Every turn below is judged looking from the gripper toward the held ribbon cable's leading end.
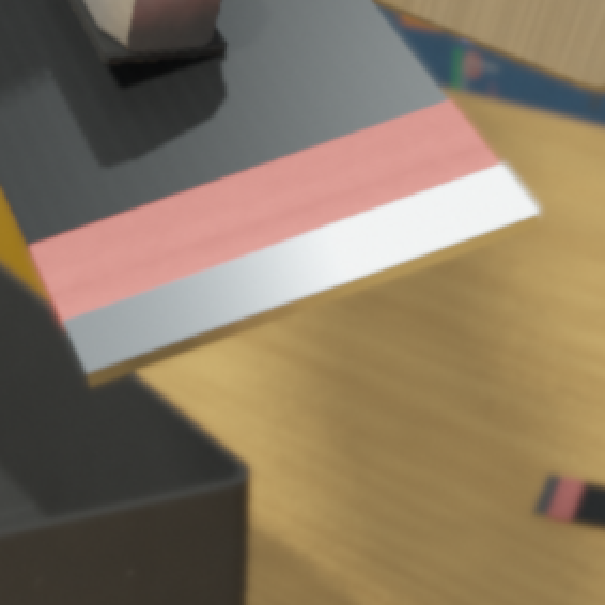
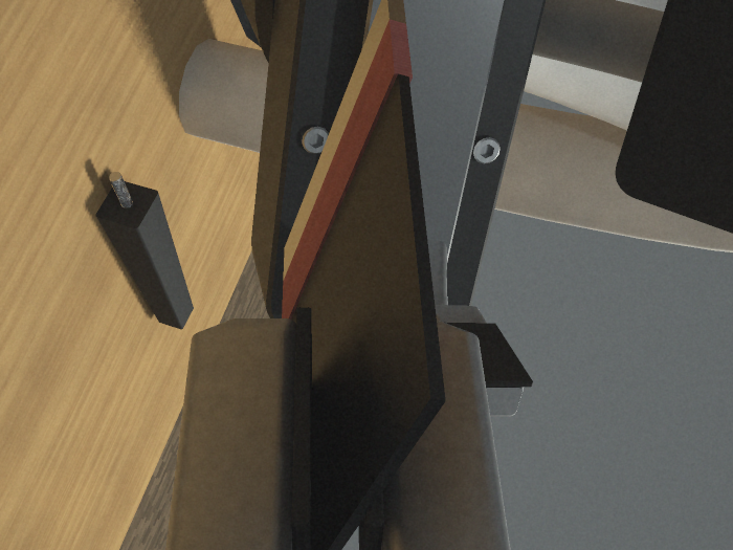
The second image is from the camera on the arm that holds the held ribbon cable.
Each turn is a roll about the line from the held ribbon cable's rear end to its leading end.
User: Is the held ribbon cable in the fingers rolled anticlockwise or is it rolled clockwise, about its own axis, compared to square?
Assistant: clockwise
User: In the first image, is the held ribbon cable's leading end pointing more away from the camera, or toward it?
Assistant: toward
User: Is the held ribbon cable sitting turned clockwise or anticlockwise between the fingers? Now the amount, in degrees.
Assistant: 17° clockwise
